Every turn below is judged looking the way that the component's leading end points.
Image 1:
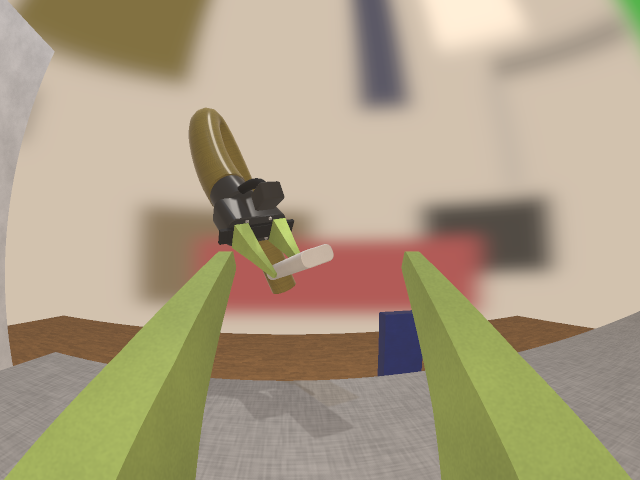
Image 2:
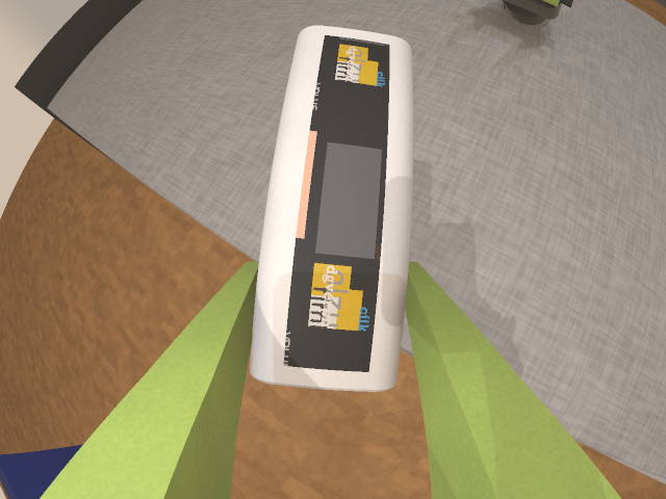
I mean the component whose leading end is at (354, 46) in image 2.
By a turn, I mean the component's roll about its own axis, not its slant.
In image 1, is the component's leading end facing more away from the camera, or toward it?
Toward
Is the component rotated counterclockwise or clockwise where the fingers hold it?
Clockwise
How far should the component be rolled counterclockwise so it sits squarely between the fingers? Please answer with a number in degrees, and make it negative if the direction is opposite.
4
